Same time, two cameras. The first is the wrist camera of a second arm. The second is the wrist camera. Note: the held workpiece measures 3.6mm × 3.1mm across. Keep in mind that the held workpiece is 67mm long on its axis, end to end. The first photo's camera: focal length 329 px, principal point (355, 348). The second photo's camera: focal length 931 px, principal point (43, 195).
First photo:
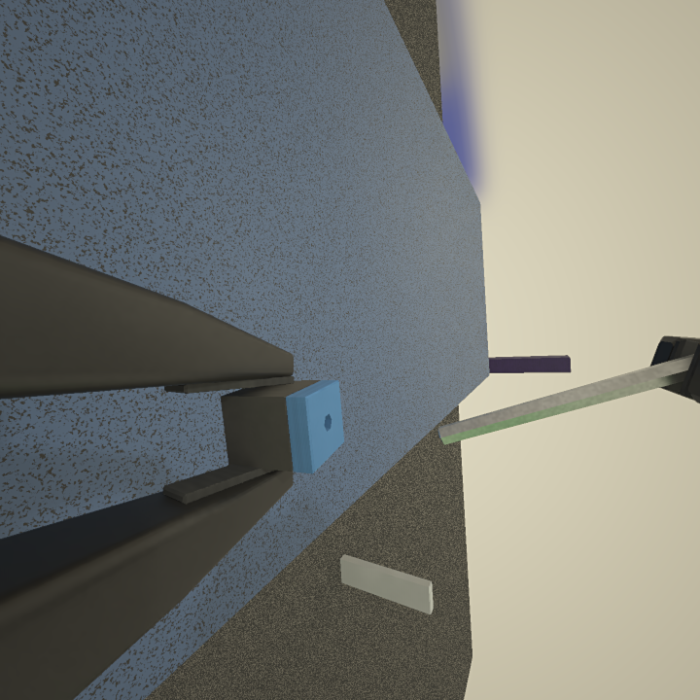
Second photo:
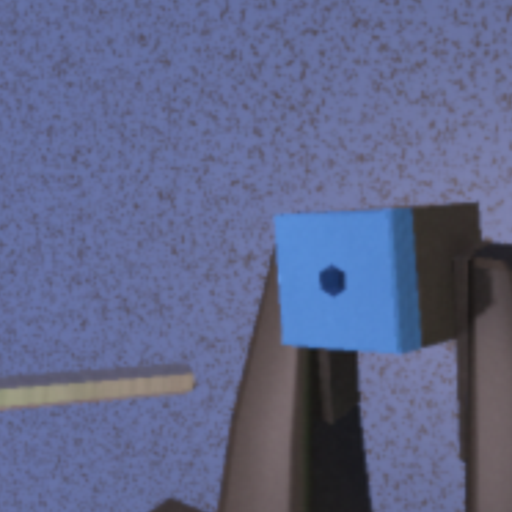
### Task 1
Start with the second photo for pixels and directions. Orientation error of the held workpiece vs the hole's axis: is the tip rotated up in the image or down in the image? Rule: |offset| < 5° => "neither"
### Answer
Down
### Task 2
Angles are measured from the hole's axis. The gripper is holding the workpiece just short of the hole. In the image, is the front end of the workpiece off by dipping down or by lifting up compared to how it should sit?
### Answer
down
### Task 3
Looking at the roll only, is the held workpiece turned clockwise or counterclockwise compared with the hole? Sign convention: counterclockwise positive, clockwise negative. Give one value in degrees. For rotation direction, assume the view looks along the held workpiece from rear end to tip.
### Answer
-7
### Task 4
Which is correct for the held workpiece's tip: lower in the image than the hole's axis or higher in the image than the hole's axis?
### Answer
Lower
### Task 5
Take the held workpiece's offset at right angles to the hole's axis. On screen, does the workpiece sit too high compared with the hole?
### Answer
No
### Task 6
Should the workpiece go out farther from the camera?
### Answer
No
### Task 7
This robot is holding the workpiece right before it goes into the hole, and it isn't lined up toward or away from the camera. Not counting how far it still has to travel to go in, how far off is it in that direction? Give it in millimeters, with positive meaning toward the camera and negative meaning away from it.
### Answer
-2.9 mm
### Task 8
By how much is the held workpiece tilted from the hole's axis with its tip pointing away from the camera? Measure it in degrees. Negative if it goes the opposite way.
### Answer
-17
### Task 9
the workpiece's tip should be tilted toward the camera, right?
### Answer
no
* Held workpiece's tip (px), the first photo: (440, 435)
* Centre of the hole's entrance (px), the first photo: (328, 422)
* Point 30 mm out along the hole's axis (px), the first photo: (455, 427)
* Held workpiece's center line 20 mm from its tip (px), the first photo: (553, 404)
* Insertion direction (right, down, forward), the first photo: [-0.93, 0.04, 0.35]
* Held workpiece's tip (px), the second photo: (187, 378)
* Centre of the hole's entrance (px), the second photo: (332, 280)
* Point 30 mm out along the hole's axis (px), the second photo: (177, 306)
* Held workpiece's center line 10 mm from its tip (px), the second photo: (107, 384)
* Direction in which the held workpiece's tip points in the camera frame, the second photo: [0.93, 0.00, 0.38]
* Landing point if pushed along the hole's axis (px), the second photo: (328, 344)
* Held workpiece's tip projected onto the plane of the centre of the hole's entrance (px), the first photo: (311, 429)
